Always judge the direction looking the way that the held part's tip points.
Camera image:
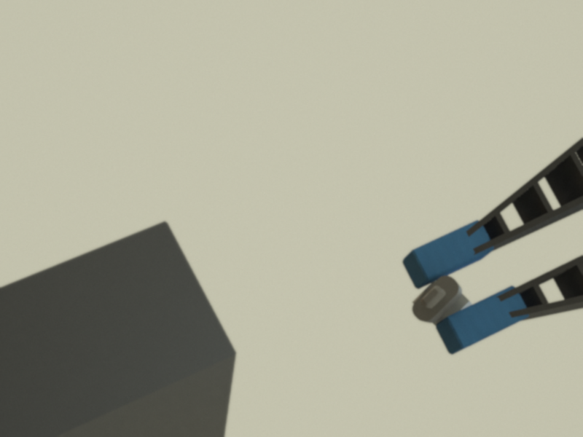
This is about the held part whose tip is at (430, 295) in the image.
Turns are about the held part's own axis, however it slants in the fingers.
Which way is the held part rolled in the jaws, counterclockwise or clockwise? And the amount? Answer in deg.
17.7 deg clockwise
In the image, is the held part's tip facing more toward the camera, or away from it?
Toward
